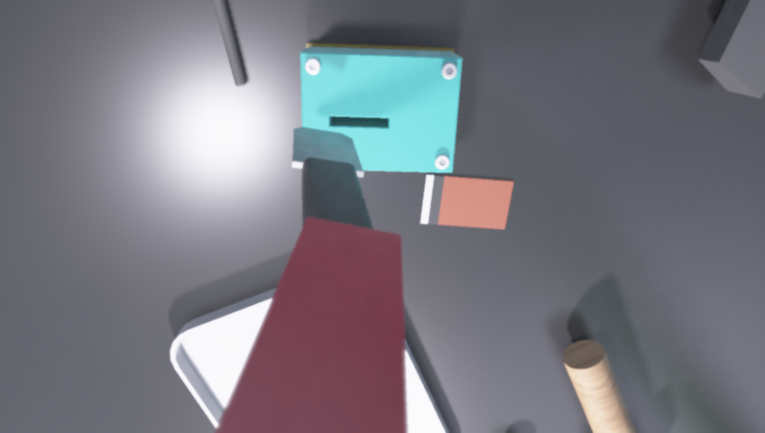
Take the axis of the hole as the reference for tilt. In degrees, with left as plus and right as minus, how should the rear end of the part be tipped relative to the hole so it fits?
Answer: +7°

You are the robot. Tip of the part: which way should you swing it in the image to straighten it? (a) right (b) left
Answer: a

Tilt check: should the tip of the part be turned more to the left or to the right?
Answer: right

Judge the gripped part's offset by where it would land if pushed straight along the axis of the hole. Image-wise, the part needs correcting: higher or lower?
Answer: Higher

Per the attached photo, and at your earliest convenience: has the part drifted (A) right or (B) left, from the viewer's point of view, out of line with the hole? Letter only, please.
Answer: B

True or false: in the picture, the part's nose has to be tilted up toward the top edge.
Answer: False

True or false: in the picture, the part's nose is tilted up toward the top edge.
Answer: True

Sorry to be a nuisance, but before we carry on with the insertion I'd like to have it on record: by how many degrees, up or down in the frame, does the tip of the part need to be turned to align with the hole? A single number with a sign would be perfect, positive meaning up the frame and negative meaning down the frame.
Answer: -2°

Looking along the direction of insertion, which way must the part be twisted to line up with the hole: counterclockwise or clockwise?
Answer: counterclockwise

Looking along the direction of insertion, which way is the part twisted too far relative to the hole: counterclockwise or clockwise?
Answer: clockwise

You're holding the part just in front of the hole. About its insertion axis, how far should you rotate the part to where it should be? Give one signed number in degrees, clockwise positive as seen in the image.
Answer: -10°
